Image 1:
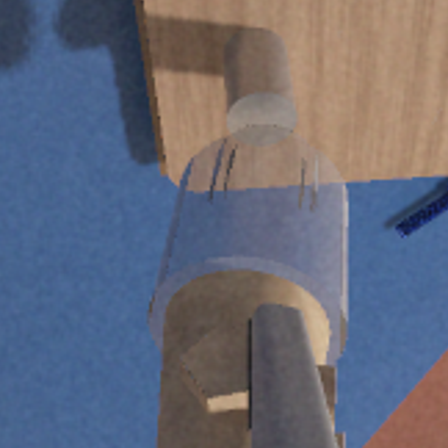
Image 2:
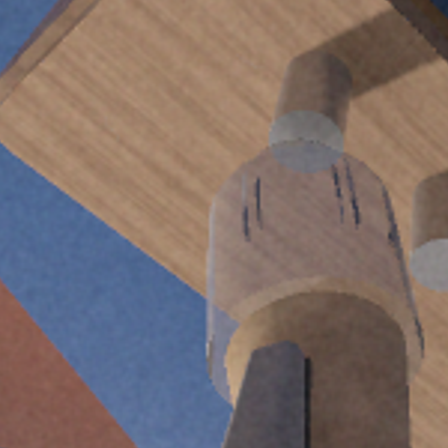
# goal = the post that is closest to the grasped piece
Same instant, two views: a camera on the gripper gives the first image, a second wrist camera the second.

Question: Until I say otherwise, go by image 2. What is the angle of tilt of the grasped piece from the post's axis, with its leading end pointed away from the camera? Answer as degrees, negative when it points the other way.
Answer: 3
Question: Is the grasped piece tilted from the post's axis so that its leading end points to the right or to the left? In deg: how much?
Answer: 10° left
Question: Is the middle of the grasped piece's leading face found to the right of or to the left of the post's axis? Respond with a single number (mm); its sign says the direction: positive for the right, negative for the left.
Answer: 0.0
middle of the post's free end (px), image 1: (261, 119)
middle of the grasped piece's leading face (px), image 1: (267, 165)
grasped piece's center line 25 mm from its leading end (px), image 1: (254, 265)
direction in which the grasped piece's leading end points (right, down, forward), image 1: [0.10, -0.62, 0.78]
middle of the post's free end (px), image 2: (305, 142)
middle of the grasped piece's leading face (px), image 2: (297, 185)
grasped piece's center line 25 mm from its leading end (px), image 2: (309, 290)
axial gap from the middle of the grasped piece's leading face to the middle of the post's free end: 12.0 mm
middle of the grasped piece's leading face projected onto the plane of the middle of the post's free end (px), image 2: (305, 142)
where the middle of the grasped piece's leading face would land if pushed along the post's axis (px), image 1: (262, 120)
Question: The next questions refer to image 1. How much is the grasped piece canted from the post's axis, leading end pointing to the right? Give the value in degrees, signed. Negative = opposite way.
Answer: 8
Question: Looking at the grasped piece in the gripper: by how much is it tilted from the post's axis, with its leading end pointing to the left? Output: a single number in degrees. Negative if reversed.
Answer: -8
